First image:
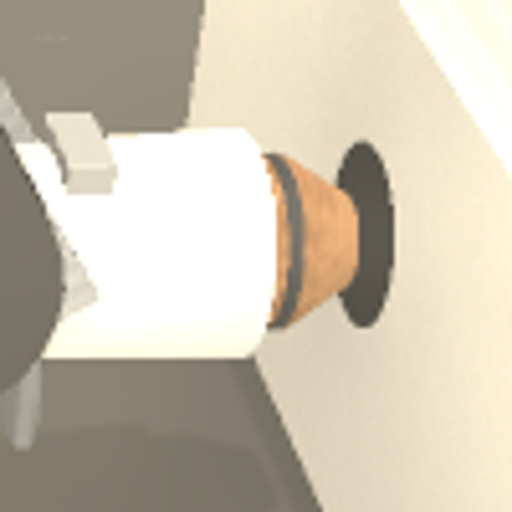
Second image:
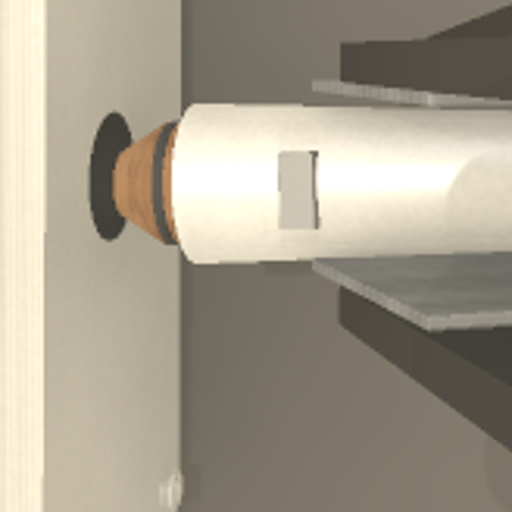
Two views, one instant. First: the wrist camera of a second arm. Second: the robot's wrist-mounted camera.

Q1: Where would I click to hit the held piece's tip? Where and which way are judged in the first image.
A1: (340, 239)
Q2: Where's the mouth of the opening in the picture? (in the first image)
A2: (361, 235)
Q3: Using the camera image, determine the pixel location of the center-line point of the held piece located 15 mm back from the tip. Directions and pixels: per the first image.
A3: (160, 246)
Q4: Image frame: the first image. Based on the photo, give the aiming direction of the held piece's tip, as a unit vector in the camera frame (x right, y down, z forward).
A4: [0.97, -0.07, 0.25]
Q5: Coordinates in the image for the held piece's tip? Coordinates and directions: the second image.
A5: (126, 183)
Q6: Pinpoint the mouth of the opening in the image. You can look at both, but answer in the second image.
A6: (112, 176)
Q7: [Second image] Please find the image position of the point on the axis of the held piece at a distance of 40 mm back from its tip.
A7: (475, 180)
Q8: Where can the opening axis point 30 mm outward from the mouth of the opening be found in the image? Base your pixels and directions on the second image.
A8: (371, 184)
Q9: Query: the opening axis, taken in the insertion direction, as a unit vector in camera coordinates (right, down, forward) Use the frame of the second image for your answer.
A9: [-0.97, 0.00, 0.25]
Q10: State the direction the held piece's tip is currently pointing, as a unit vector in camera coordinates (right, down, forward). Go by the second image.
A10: [-0.96, 0.04, 0.28]
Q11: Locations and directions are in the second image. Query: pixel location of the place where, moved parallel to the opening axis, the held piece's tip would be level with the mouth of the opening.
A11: (115, 183)
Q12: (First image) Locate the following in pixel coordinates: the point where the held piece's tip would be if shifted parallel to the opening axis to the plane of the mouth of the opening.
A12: (355, 239)
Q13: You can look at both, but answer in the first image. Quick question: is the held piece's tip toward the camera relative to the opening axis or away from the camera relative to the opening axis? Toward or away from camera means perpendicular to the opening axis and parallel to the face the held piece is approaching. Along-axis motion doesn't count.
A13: Away
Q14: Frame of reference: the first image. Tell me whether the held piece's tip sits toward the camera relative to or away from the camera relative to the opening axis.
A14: Away
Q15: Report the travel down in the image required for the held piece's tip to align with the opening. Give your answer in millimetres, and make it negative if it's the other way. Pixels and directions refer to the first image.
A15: 0
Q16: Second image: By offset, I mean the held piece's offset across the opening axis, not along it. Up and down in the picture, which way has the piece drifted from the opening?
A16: Down
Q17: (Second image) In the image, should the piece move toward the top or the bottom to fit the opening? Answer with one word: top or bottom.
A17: top
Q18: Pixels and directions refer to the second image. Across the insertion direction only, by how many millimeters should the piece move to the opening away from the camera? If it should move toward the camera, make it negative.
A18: -1 mm
